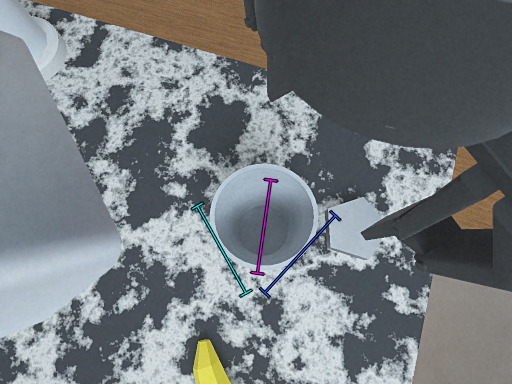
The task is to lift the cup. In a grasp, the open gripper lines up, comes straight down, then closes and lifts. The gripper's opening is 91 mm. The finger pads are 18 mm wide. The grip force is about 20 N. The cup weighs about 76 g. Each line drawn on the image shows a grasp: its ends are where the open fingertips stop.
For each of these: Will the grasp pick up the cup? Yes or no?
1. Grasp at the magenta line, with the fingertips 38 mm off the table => Yes
